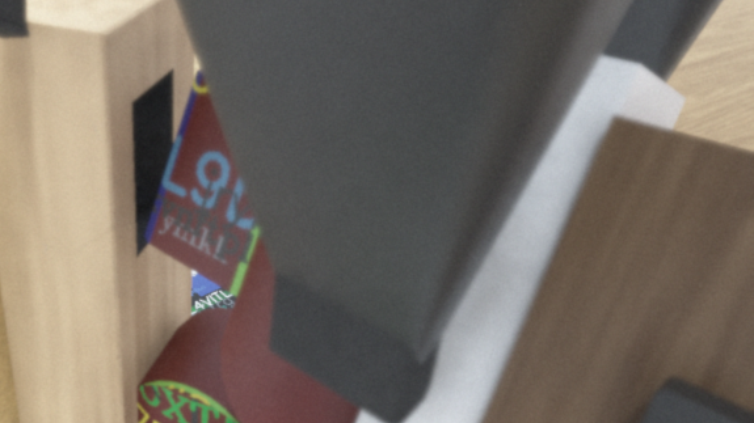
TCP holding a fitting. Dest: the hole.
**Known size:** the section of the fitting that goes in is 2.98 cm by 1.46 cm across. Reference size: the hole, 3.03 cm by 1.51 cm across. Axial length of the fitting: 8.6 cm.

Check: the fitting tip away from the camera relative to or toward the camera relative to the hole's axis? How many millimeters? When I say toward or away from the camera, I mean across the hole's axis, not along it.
toward, 1 mm
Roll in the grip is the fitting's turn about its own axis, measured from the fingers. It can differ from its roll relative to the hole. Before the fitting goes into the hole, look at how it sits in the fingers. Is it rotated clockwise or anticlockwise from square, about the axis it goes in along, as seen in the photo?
It's rotated clockwise from square.
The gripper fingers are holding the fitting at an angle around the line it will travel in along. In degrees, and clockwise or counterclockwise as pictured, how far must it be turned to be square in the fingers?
25 degrees, counterclockwise
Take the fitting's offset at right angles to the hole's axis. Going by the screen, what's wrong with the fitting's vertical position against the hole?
It's high
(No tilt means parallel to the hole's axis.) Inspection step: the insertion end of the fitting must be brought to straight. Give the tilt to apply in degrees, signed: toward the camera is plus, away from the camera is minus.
14°
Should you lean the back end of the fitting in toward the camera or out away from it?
away
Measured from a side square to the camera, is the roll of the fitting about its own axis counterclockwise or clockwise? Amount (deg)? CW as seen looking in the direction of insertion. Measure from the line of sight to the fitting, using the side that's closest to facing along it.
counterclockwise, 12°
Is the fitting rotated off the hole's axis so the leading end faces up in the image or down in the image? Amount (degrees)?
up, 10°
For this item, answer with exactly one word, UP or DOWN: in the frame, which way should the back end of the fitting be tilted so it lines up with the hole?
UP
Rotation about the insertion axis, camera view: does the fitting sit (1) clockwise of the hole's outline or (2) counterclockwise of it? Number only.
1
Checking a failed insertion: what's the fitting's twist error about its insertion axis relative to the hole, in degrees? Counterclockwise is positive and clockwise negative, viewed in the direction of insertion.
-25°
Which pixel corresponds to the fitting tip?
(195, 156)
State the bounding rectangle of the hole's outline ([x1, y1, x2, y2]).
[131, 67, 173, 258]
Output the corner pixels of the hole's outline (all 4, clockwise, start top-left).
(131, 102), (173, 67), (173, 214), (136, 258)
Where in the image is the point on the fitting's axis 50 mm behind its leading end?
(511, 301)
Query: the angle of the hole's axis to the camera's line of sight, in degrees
67°
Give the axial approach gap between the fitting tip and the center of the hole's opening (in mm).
7 mm
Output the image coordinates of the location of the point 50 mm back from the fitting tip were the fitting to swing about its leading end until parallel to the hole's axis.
(542, 238)
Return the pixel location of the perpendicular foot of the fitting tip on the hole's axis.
(193, 173)
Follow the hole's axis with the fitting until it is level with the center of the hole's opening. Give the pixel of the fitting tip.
(156, 147)
